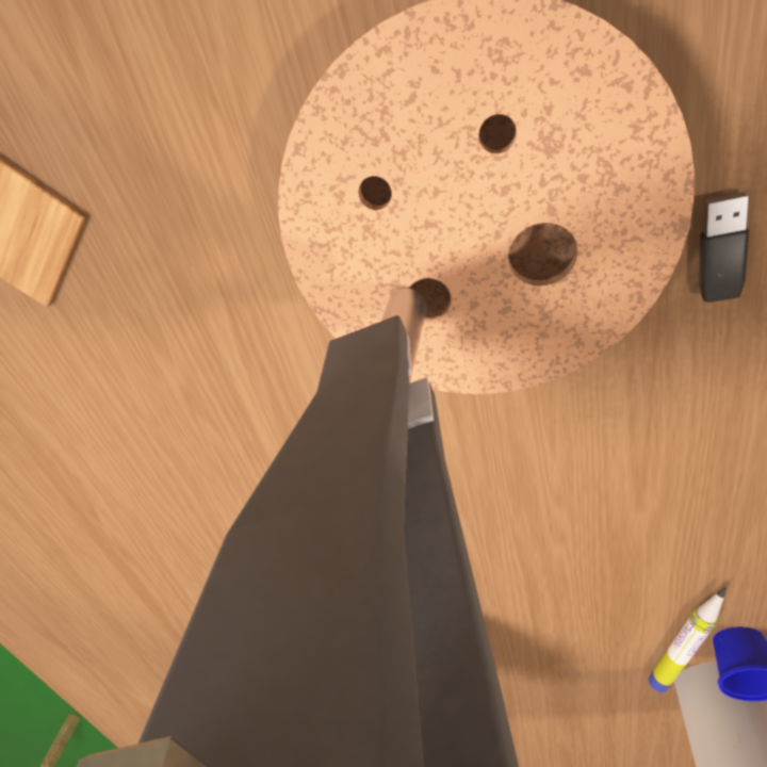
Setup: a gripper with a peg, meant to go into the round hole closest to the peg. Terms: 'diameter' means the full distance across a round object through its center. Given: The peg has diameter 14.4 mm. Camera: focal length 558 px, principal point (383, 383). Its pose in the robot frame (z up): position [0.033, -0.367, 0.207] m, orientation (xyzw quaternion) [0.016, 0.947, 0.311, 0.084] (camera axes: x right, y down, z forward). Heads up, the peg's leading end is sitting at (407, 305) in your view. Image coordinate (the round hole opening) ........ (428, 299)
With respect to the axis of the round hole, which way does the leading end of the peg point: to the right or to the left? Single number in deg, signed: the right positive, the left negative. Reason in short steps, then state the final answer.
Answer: Leading end at (407, 305)
10 mm back along its center line: (403, 318)
If it were straight, that would be at (404, 319)
The difference has a component of 0.6 px to the left
At about 2.85 px/mm, that's 0.6 / 2.85 = 0.2 mm
Its back end leans asin(0.2 / 10) = 1° that way, so its leading end points to the right
So: 1
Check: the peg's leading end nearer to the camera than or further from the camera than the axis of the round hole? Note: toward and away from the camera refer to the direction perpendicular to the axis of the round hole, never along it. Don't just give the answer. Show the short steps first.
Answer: Leading end at (407, 305), round hole at (428, 299)
Gap along the axis ≈ 0.6 mm
Pushed straight in, it lands at (407, 304)
Its miss has a component of 9.7 px further from the camera
Scale that way ≈ 2.44 px/mm
Offset = 9.7 / 2.44 = 4.0 mm
So: Further
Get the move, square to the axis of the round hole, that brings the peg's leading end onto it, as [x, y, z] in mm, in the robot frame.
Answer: [-7.7, -2.3, 0.0]
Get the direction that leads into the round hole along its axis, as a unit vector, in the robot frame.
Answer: [0.00, 0.00, -1.00]
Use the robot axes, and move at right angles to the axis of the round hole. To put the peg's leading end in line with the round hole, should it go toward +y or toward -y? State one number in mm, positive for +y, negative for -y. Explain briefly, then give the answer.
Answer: Move to the right ≈ 6.9 mm, along [-0.97, 0.23, 0.00]
Move further from the camera ≈ -4.0 mm, along [0.23, 0.97, 0.00]
y: 6.9 × 0.23 + -4.0 × 0.97 = -2.3 mm
So: -2.3
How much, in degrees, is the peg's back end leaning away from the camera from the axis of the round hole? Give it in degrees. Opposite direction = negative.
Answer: -2
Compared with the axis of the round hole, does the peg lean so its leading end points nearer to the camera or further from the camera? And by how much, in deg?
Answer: 2° further
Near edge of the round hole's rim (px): (432, 279)
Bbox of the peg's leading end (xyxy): [390, 289, 424, 320]
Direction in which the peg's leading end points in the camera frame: [0.17, -0.57, 0.81]
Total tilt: 2°
